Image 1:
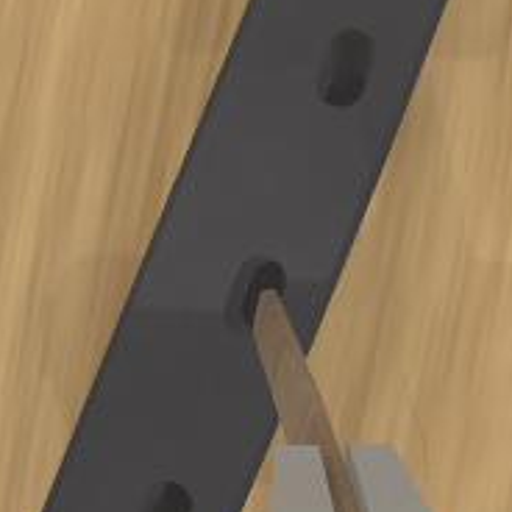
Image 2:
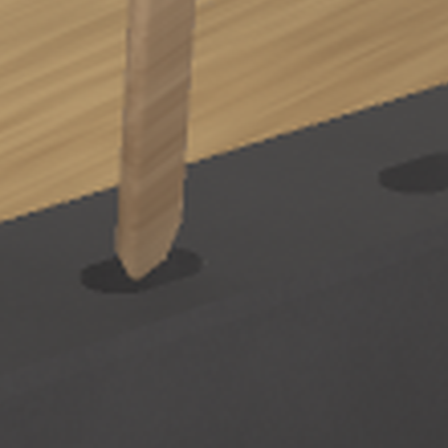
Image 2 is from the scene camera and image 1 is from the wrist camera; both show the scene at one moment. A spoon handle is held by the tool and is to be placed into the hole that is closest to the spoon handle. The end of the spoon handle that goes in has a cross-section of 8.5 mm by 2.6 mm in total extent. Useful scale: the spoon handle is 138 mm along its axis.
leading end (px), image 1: [262, 306]
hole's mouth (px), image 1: [254, 296]
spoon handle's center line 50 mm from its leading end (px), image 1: [307, 430]
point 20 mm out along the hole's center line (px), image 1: [244, 296]
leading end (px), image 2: [147, 264]
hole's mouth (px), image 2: [141, 270]
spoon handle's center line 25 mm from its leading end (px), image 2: [158, 66]
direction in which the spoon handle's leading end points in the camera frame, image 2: [-0.05, 0.70, 0.71]
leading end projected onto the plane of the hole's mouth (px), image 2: [146, 278]
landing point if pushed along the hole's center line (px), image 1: [263, 306]
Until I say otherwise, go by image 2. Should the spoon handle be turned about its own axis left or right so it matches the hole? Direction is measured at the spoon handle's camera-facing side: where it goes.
left
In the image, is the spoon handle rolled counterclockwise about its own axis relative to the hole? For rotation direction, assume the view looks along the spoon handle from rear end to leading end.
yes
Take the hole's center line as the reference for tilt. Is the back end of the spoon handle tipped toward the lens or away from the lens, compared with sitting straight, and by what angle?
Toward the lens, 19°
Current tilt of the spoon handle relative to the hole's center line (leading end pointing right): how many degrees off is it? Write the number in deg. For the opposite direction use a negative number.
-2
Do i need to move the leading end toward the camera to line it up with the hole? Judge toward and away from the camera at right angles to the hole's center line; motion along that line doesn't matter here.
no
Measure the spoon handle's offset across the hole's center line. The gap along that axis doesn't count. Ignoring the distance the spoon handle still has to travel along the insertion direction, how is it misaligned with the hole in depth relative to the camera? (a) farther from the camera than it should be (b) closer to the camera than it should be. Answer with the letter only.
b
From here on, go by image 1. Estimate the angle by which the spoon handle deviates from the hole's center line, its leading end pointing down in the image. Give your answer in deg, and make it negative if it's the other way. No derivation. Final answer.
-16
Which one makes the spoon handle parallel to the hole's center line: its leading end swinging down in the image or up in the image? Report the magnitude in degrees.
down, 16 deg
